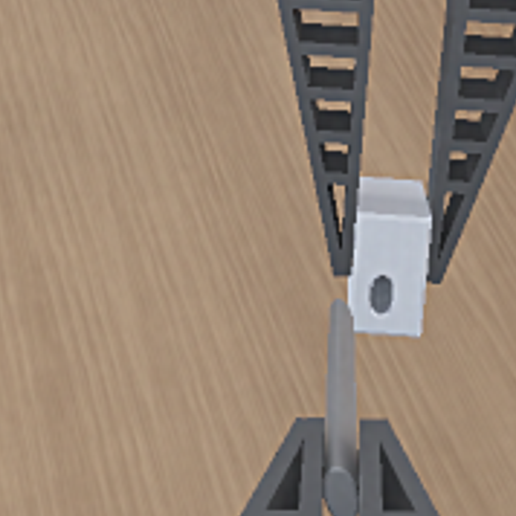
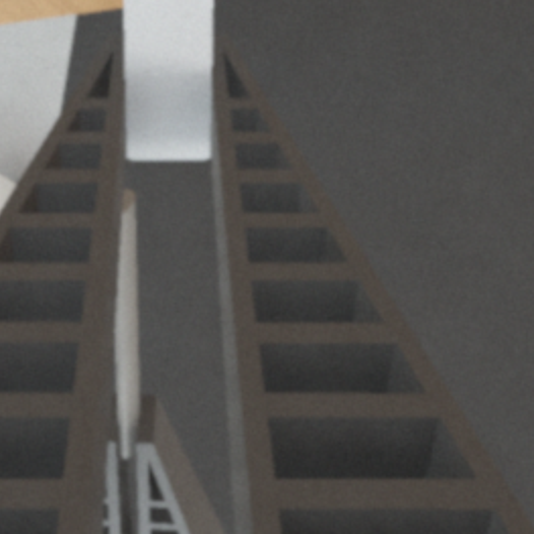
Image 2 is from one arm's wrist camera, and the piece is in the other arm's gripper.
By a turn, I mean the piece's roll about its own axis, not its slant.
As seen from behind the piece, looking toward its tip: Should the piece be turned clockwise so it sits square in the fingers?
yes

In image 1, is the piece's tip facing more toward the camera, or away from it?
away

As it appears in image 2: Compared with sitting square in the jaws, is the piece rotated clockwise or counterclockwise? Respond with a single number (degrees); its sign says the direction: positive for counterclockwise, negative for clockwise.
-12.1

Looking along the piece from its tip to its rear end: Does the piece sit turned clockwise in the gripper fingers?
yes

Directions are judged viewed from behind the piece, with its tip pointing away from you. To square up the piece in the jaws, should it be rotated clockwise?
yes
